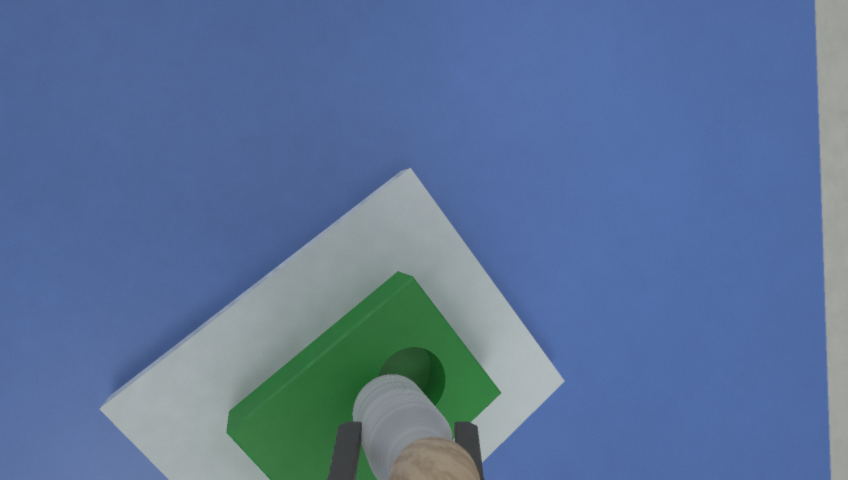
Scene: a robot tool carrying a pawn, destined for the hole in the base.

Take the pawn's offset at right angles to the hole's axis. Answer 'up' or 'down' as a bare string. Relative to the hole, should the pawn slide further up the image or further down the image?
up
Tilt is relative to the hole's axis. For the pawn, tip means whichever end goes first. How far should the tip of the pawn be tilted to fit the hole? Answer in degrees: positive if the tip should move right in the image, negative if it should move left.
-2°
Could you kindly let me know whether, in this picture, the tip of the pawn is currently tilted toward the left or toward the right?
The tip is tilted toward the right.
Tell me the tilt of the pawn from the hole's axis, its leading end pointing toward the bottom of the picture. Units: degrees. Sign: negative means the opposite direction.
0
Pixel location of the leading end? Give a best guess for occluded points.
(389, 410)
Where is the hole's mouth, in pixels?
(411, 382)
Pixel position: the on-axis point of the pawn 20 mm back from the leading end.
(404, 436)
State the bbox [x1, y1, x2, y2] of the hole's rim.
[376, 347, 445, 418]
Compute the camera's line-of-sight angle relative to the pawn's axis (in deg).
23
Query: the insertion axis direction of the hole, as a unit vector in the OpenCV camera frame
[-0.31, -0.02, 0.95]
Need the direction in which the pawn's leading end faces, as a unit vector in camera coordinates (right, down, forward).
[-0.27, -0.02, 0.96]
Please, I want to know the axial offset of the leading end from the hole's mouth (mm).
11.1
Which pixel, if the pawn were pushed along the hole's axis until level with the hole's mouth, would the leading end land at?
(380, 398)
